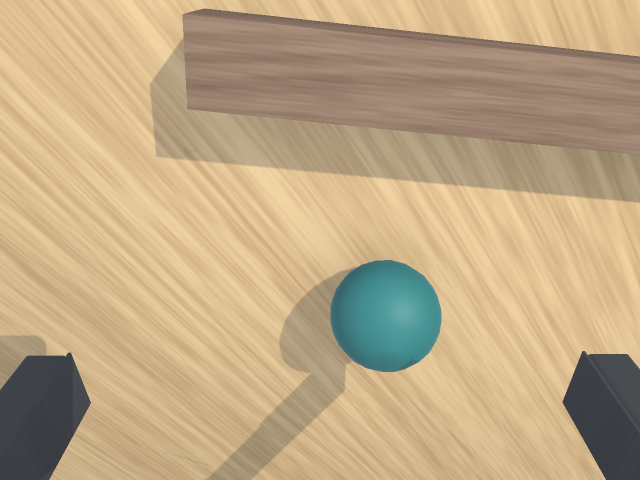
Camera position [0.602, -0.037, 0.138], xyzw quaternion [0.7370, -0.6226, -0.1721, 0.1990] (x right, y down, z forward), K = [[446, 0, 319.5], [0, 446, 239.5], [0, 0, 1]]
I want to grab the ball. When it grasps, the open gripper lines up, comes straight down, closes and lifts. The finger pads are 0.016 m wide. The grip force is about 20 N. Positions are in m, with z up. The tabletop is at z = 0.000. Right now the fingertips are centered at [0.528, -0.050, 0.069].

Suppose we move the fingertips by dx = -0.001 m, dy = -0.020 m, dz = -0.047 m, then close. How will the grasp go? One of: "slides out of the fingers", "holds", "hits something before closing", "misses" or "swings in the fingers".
slides out of the fingers
